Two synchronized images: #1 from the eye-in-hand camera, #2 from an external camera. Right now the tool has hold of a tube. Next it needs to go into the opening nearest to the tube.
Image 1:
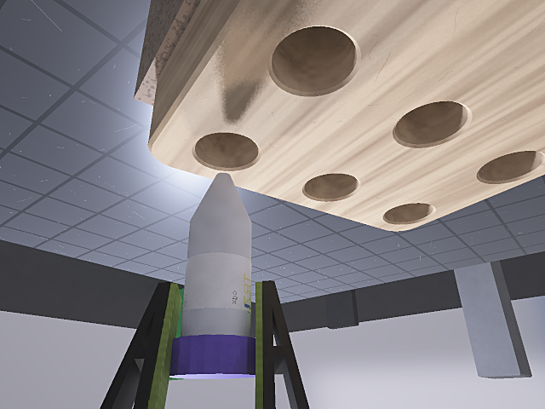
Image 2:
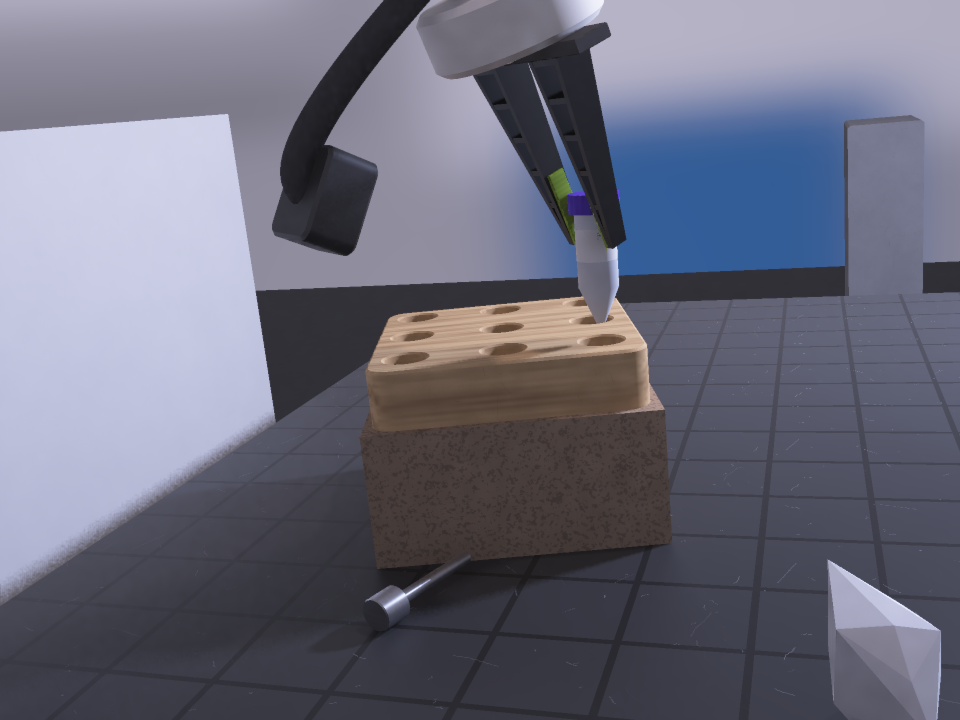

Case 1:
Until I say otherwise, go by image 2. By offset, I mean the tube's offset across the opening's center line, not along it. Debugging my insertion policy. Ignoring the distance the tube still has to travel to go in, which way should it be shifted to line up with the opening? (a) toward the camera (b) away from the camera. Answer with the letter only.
b
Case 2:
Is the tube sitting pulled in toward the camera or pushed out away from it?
Pulled in toward the camera, 0.8 mm.
